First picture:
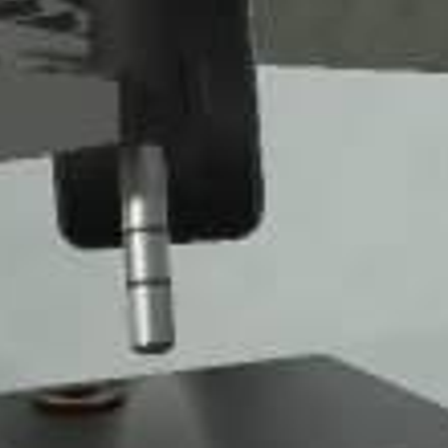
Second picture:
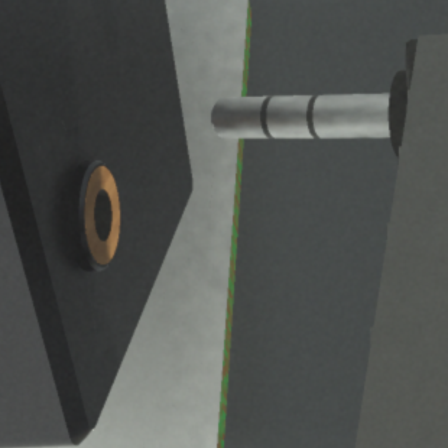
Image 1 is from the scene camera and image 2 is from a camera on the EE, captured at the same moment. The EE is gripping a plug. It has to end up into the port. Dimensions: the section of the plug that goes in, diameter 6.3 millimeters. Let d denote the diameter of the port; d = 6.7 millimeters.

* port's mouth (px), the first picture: (78, 393)
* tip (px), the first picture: (153, 352)
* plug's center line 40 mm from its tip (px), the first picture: (136, 75)
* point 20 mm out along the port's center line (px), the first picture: (72, 262)
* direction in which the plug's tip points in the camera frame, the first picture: [0.06, 0.98, -0.17]
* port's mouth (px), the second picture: (103, 215)
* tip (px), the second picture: (218, 117)
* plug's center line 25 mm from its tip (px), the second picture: (369, 115)
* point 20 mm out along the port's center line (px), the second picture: (260, 207)
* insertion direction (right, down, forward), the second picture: [-1.00, 0.05, 0.00]
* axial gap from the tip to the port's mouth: 10.9 mm
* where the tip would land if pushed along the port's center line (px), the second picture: (148, 121)
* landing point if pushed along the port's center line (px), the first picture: (156, 428)

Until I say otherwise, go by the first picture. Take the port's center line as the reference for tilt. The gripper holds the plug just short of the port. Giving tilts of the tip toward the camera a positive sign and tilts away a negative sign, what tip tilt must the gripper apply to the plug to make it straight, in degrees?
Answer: -20°

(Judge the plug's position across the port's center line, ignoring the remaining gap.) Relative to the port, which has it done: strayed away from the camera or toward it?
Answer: toward

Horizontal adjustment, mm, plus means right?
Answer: -11.1 mm

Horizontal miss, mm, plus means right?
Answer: 11.1 mm

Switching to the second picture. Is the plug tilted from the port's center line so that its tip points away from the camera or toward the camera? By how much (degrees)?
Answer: away, 20°

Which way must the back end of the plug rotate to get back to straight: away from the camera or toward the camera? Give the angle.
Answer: Away from the camera, 20°

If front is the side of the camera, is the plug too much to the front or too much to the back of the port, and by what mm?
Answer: Too much to the back, 21.8 mm.

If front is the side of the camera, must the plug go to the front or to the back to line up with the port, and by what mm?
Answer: To the front, 21.8 mm.
